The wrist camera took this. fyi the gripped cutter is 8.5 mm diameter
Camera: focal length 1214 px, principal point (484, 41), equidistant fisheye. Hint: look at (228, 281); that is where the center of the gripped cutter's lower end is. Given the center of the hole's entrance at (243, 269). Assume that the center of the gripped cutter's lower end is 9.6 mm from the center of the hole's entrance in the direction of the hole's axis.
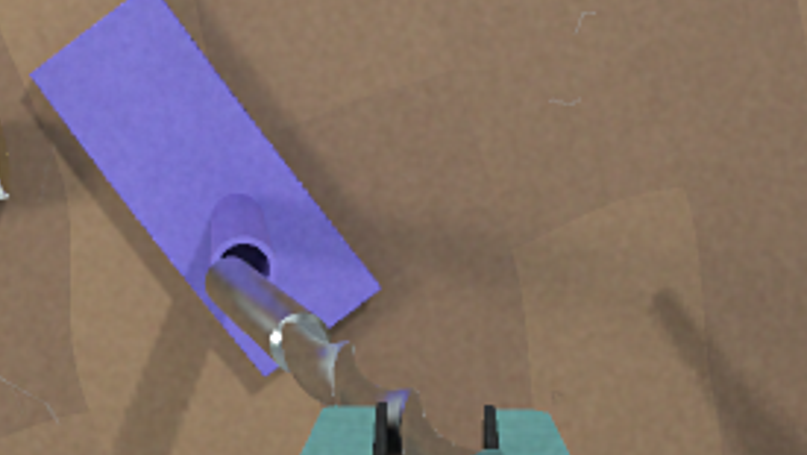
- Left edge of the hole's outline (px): (217, 269)
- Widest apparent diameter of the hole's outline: 53 px
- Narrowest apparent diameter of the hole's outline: 51 px
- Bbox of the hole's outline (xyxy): [217, 243, 270, 295]
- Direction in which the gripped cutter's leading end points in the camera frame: [-0.42, -0.01, 0.91]
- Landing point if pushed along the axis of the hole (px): (227, 269)
